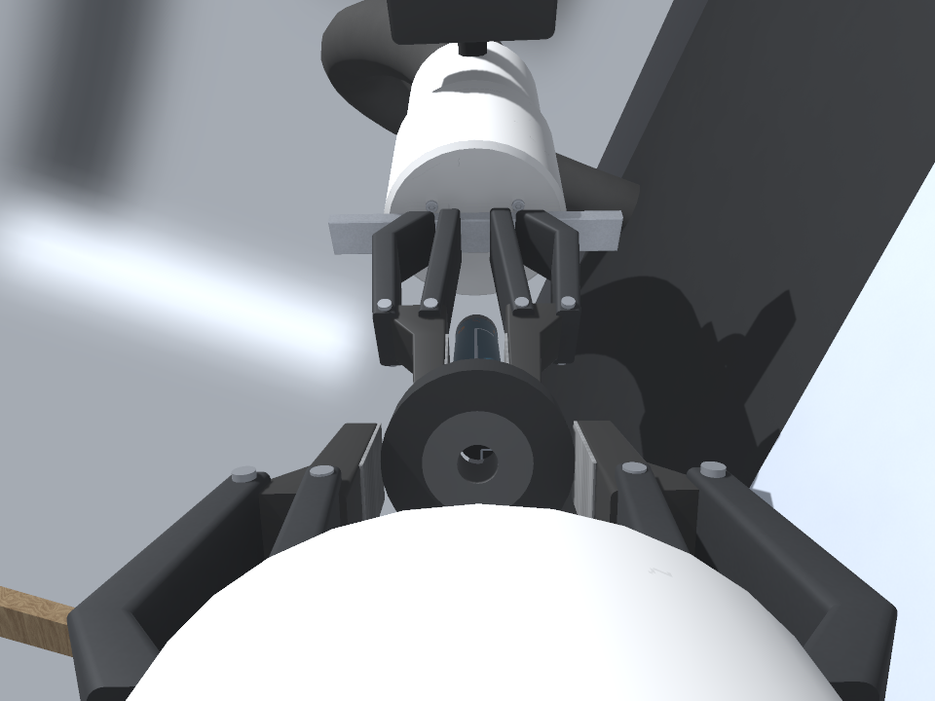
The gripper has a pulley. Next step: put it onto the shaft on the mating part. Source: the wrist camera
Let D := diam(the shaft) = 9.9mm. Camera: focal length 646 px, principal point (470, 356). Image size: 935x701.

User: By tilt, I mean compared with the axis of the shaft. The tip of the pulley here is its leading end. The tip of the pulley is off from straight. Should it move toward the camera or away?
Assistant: toward

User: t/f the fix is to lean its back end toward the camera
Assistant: false

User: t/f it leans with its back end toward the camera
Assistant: true
